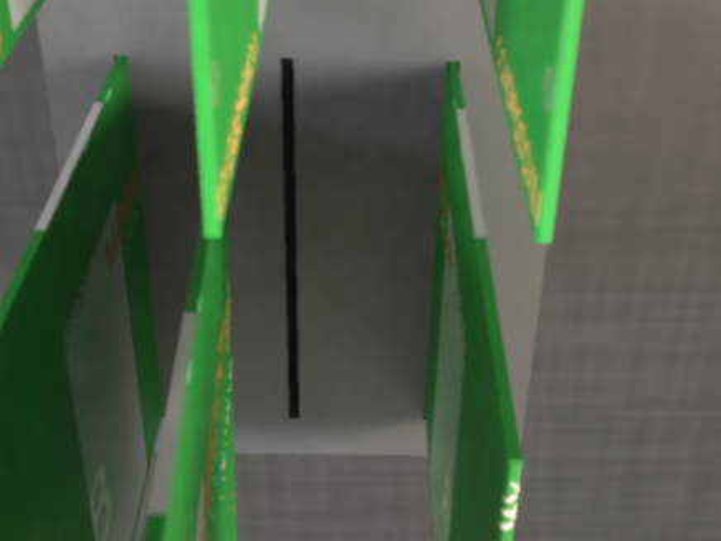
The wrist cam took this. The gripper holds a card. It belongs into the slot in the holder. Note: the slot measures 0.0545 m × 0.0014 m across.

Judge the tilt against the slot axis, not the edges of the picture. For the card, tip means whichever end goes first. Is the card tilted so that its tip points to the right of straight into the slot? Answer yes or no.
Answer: no

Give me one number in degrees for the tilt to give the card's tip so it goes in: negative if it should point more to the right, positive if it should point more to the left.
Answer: -3°

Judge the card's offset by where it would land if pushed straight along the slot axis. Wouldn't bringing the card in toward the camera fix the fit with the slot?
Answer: Yes

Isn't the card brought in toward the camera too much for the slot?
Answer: No

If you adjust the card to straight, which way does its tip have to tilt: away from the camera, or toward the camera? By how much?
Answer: Toward the camera, 17 degrees

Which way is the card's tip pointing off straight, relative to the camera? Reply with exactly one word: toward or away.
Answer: away
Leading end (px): (227, 357)
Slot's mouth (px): (291, 257)
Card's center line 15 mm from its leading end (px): (221, 432)
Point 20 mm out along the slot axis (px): (277, 384)
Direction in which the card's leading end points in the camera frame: [-0.10, -0.19, 0.98]
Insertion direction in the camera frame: [0.00, -0.46, 0.89]
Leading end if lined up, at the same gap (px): (284, 318)
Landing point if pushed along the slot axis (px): (238, 293)
